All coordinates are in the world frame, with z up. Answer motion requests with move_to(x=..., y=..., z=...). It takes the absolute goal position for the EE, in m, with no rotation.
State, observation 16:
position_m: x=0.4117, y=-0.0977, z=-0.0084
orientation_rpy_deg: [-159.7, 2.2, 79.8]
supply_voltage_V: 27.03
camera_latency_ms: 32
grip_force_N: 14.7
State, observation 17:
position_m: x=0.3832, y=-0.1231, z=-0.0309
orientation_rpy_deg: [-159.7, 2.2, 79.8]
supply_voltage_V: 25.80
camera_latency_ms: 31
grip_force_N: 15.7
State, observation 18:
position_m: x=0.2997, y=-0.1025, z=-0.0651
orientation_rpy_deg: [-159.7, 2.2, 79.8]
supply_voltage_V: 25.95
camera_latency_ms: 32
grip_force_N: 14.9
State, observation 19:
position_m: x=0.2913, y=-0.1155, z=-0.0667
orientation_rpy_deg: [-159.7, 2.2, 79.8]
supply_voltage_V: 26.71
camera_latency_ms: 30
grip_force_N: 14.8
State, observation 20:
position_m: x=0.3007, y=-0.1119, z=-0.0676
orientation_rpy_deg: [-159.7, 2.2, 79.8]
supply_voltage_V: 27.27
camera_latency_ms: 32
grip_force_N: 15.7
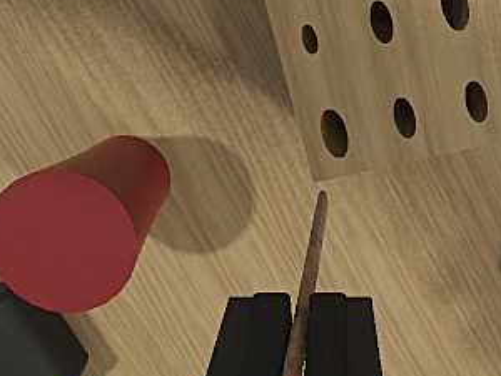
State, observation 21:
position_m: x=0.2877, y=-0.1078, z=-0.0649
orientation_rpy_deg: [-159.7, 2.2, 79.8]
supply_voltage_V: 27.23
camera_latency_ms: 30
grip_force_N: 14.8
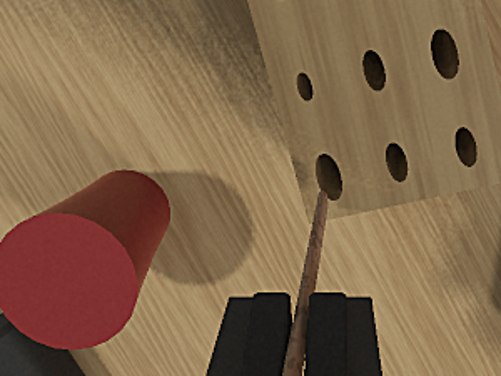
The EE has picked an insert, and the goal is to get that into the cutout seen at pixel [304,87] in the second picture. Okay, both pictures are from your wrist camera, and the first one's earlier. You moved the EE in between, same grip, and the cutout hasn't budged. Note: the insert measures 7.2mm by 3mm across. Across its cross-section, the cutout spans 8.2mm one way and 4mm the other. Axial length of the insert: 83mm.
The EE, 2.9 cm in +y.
move_to(x=0.2877, y=-0.0788, z=-0.0649)
